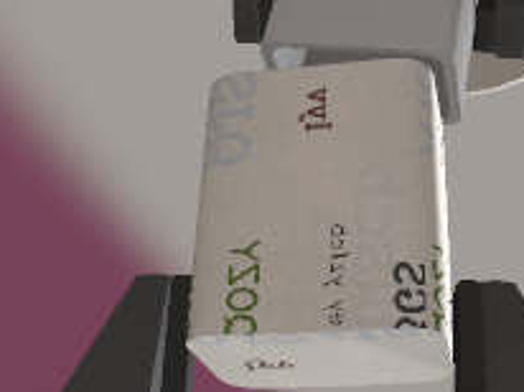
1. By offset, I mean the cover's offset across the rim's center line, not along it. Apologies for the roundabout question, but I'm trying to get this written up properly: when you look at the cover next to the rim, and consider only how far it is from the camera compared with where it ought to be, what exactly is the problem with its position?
It's too far from the camera
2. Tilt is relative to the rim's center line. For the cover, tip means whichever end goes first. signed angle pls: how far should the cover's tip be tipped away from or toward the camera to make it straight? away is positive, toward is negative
-3.5°
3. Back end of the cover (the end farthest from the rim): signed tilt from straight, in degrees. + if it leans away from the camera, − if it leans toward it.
-3.5°
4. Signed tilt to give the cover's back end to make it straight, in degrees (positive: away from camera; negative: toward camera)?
+3.5°
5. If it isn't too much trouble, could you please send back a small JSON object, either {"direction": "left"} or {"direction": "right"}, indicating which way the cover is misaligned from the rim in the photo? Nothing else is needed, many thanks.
{"direction": "left"}
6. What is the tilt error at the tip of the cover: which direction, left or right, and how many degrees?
Left, 9.9°
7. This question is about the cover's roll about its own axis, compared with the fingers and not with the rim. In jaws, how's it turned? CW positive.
-11.4°
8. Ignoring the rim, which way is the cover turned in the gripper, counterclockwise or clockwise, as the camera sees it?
It's turned counterclockwise in the gripper.
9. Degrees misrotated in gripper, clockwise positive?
-11.4°
